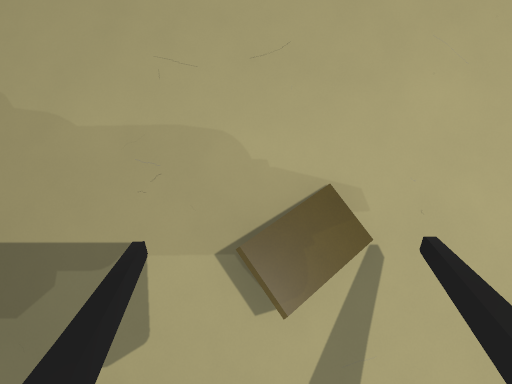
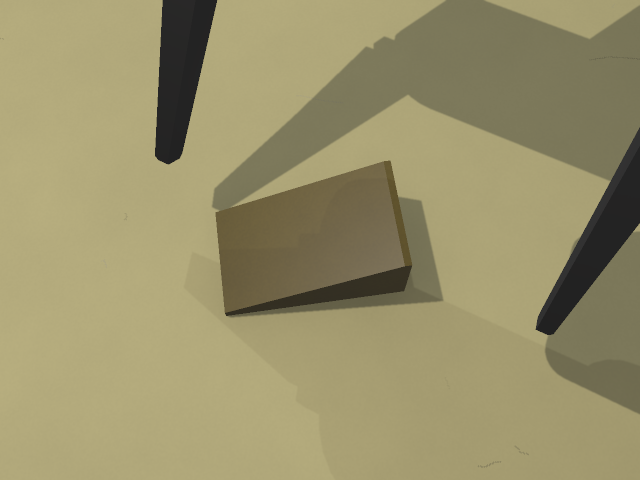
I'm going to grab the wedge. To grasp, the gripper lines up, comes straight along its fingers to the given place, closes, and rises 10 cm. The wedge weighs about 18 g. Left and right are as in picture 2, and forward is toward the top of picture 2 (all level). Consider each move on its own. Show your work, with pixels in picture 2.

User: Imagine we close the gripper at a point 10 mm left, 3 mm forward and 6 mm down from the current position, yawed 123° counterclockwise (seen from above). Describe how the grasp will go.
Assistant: Open fingertips: [290, 79] and [334, 435]
Their height above the table: 16 mm
Way in: clear.
Between the pads: nothing. They close 2 mm short of it.
Answer: The fingers miss it, and close on air.

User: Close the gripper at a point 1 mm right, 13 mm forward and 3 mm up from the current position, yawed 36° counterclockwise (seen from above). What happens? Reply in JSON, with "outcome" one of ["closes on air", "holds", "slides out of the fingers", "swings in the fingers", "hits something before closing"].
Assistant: Open fingertips: [153, 218] and [542, 158]
Their height above the table: 26 mm
Way in: clear.
Between the pads: nothing. They close 3 mm short of it.
Answer: {"outcome": "closes on air"}

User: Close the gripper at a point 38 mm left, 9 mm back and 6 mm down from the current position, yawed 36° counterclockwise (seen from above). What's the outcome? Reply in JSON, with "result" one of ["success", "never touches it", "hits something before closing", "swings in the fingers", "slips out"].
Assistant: Open fingertips: [3, 310] and [396, 248]
Their height above the table: 16 mm
Way in: a finger hits the wedge at [397, 217].
Answer: {"result": "hits something before closing"}

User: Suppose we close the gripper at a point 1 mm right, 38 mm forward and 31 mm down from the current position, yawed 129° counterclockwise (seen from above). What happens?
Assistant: Open fingertips: [308, 41] and [387, 322]
Their height above the table: -9 mm
Way in: a finger hits the table at [275, 24].
Answer: A finger hits the table on the way in.
